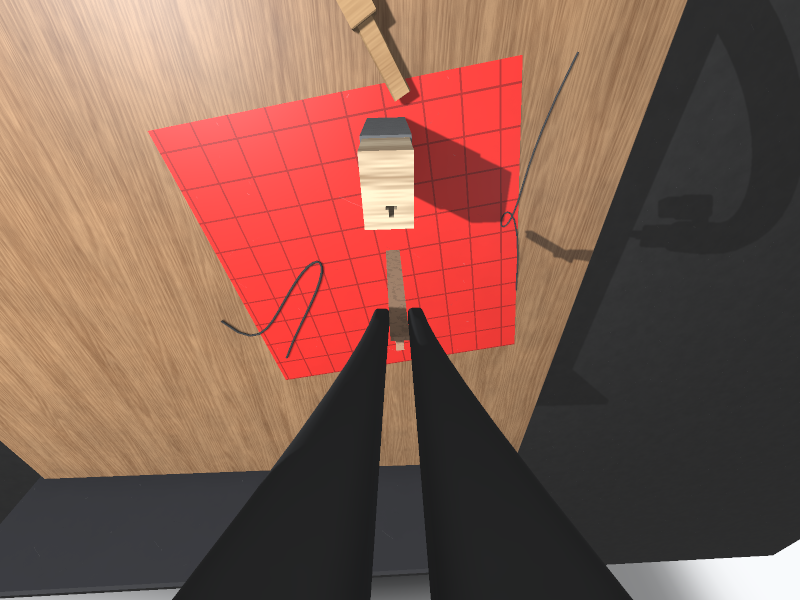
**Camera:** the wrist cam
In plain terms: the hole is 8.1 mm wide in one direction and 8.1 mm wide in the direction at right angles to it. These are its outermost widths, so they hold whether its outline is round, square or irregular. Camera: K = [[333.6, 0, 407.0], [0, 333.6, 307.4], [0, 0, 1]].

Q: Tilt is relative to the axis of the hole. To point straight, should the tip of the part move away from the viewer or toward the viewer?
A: away

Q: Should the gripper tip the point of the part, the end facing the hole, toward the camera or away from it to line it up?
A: Away from it

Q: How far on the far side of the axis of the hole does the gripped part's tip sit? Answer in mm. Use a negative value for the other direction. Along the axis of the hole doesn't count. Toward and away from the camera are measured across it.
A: 4.8

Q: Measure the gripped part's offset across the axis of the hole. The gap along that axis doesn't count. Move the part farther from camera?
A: No
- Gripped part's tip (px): [392, 256]
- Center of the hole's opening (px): [391, 211]
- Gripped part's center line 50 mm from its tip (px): [397, 312]
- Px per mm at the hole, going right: 1.4
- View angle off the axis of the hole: 19°
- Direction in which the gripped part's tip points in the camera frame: [-0.08, -0.63, 0.77]
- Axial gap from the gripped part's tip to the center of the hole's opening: 59.9 mm
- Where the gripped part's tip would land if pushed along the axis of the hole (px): [391, 218]
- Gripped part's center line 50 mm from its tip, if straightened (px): [394, 306]
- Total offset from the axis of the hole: 4.8 mm
